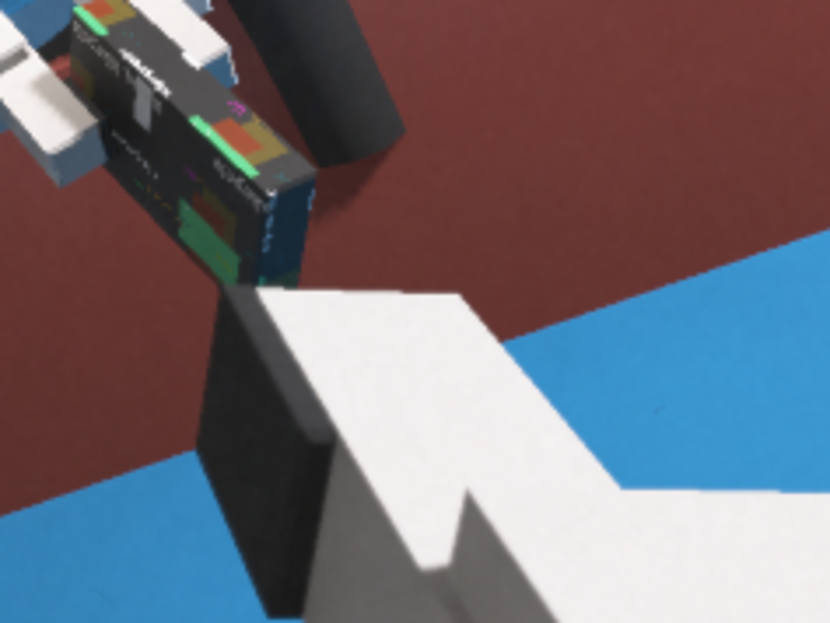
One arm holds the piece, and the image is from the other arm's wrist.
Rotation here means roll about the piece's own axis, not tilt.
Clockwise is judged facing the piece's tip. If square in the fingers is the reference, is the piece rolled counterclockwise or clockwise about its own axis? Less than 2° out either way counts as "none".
clockwise

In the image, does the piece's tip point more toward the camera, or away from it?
toward

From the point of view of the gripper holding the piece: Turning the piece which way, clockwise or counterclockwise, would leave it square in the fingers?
clockwise

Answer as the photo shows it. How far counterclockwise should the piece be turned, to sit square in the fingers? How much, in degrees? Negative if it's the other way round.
16
